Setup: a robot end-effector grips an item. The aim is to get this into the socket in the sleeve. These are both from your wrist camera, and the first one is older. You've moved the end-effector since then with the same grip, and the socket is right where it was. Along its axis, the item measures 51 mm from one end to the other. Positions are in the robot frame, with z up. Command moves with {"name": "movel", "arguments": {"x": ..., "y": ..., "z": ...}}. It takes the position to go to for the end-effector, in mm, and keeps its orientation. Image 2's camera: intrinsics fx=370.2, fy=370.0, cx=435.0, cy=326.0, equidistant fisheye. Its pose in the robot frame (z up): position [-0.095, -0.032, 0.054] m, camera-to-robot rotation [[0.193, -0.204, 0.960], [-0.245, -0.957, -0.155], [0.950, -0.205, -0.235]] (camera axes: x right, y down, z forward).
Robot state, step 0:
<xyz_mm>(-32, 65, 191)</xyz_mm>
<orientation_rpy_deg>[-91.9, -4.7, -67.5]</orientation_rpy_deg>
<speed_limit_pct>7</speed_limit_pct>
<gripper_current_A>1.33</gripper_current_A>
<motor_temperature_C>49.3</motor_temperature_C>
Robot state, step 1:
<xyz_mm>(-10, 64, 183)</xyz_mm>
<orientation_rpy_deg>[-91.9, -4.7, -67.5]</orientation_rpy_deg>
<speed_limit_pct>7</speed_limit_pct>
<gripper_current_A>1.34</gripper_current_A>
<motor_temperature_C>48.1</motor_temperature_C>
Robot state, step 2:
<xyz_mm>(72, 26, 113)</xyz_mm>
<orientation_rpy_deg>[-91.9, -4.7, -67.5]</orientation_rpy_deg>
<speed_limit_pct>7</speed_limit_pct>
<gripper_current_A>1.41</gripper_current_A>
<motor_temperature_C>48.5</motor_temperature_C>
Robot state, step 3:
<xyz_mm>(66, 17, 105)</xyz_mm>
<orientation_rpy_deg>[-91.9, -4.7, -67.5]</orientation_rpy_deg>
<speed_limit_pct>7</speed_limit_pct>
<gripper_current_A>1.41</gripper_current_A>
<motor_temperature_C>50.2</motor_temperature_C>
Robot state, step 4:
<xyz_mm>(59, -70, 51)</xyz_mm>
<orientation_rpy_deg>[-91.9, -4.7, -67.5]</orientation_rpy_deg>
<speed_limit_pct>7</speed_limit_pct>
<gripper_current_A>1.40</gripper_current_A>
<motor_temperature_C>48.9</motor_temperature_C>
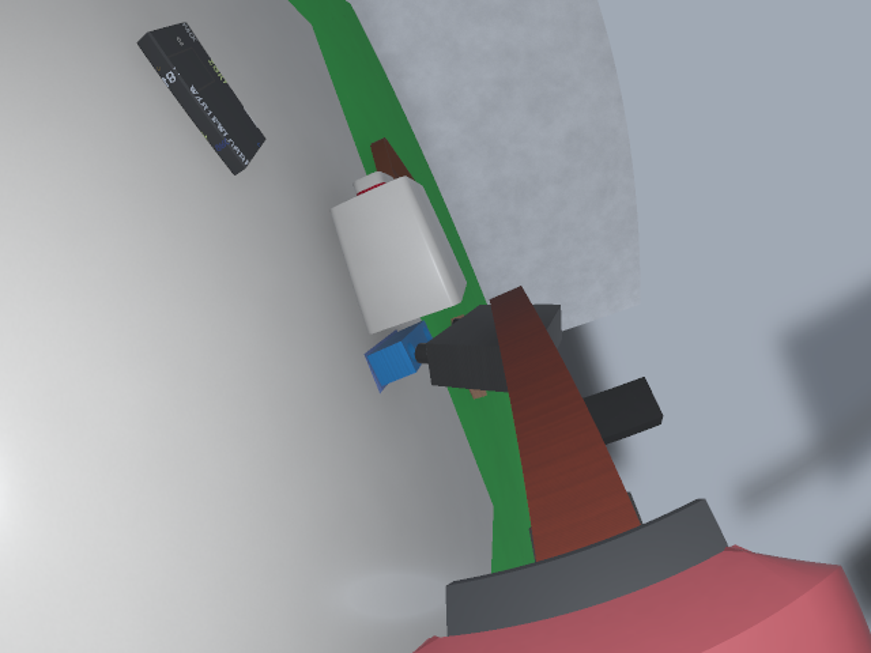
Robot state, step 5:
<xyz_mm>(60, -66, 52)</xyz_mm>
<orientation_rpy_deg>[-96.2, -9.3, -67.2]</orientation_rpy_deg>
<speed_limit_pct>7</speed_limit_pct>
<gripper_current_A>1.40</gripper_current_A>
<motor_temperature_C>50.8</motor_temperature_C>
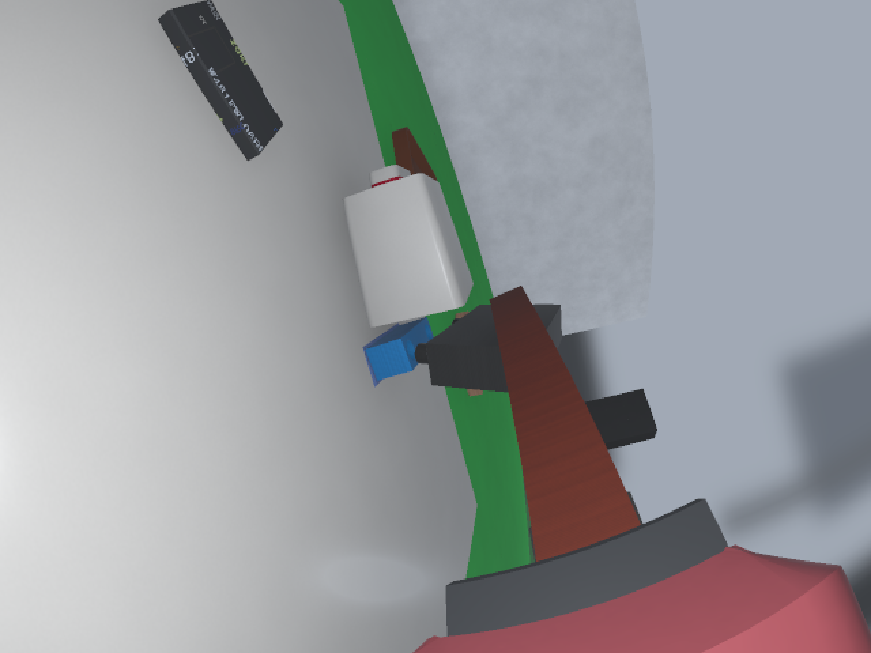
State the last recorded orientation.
[-96.2, -9.3, -67.2]
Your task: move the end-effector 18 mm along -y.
{"name": "movel", "arguments": {"x": 60, "y": -84, "z": 52}}
